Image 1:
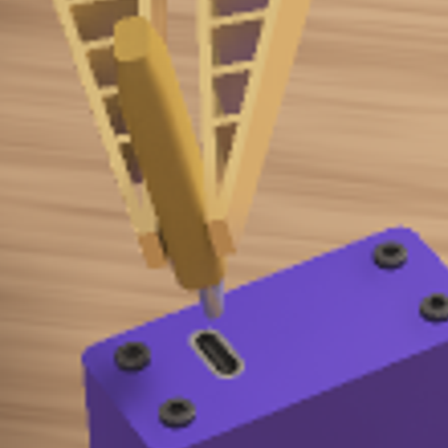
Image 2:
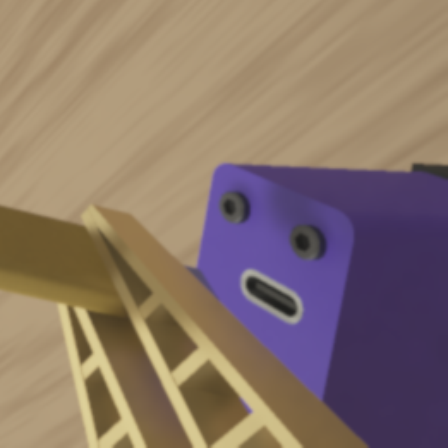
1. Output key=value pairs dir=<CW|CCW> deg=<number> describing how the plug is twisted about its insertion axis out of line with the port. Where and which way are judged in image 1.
dir=CW deg=27
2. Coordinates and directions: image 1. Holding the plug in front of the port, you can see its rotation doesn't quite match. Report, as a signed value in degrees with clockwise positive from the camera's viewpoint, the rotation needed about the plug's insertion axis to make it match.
-27 degrees
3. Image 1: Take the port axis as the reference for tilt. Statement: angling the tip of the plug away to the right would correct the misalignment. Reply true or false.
false
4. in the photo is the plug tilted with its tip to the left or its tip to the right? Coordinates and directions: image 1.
right
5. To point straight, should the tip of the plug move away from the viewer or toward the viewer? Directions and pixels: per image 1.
toward
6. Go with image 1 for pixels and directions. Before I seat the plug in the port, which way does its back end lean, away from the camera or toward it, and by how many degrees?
Toward the camera, by 5 degrees.
